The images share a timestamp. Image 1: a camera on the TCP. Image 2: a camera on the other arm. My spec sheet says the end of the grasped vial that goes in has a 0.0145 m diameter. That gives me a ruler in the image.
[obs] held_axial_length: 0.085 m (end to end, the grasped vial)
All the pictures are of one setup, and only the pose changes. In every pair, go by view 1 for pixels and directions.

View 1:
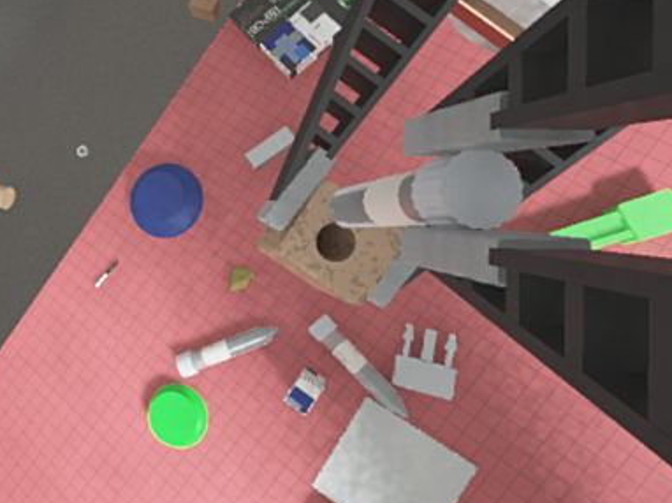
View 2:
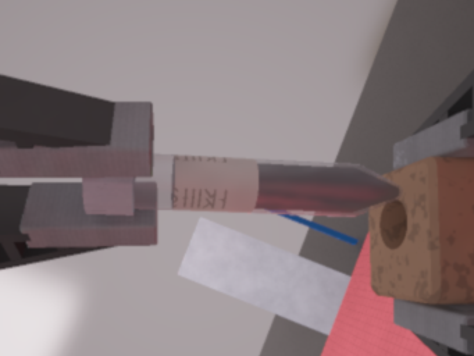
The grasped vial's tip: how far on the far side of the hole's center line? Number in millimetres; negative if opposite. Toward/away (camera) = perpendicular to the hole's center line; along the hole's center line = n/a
-2
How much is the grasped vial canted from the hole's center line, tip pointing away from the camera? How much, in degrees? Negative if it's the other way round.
0
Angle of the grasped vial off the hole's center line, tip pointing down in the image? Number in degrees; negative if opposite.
3
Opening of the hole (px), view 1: [335, 242]

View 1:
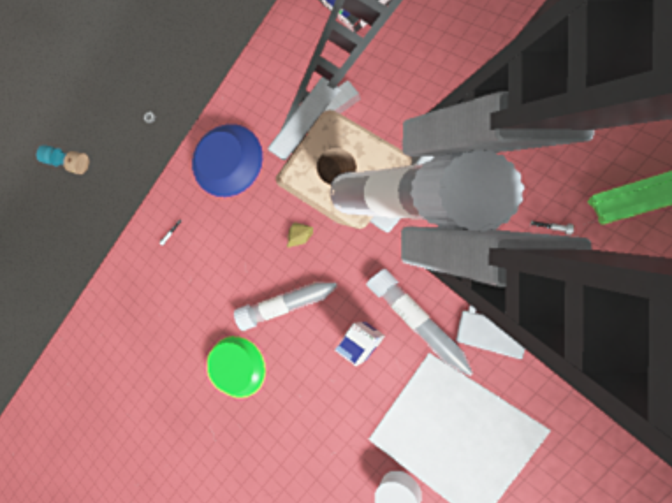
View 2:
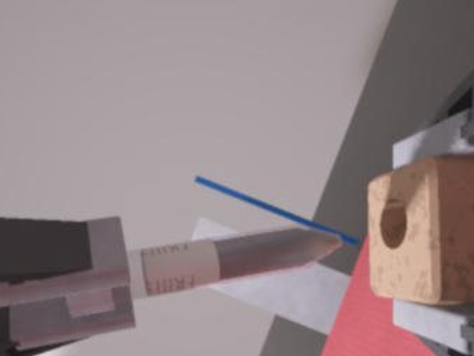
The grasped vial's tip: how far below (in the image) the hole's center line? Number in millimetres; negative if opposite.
11
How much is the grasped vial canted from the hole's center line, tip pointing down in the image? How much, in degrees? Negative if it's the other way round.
0
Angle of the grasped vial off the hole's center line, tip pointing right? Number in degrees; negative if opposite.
-11
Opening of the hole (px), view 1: [336, 167]
